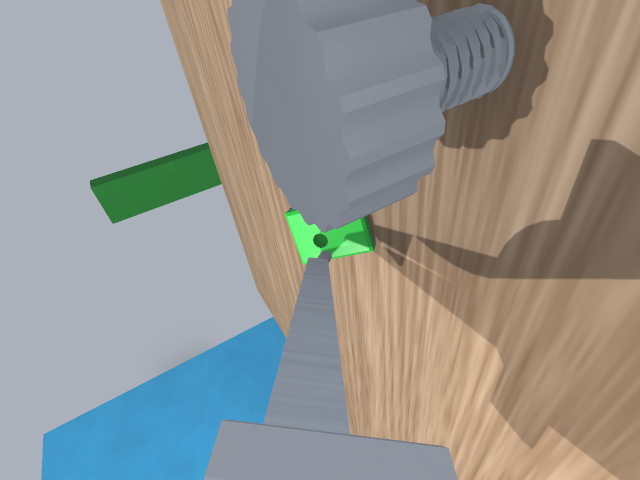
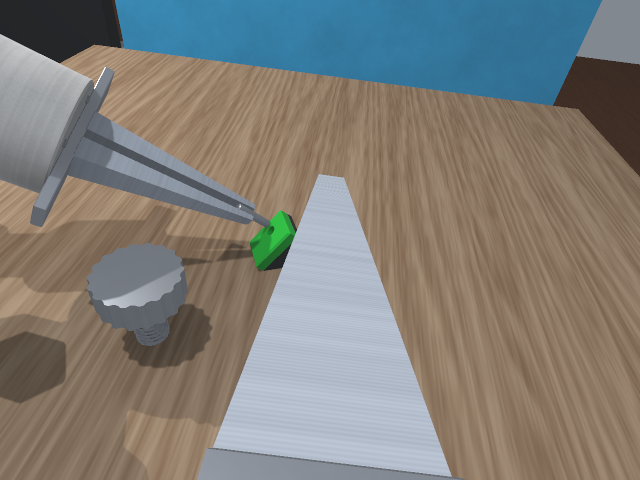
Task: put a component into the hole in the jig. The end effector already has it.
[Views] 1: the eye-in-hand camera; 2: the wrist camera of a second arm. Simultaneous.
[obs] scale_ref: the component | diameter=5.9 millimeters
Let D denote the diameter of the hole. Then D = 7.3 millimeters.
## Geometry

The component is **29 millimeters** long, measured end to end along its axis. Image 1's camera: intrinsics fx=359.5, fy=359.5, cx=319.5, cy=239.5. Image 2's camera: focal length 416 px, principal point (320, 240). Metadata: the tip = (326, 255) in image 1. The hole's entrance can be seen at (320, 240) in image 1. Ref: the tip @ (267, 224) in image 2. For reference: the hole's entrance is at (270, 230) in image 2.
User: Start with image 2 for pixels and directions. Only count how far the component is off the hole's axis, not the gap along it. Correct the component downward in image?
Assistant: Yes
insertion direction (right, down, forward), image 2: [0.65, 0.39, 0.65]
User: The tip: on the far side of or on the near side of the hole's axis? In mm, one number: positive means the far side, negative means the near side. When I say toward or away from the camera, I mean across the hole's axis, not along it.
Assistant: 7
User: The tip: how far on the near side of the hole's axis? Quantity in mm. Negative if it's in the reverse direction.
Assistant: -7
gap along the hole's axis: 0 mm
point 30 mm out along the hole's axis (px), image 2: (238, 212)
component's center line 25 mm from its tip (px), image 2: (241, 209)
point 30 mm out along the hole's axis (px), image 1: (300, 269)
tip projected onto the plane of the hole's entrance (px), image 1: (326, 255)
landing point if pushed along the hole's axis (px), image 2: (268, 224)
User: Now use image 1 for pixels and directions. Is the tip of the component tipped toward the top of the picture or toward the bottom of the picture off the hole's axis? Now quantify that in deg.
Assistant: Can't tell exactly from this view: somewhere between 10.0° up and 24.0° down. I'd look again from closer, or from another side.
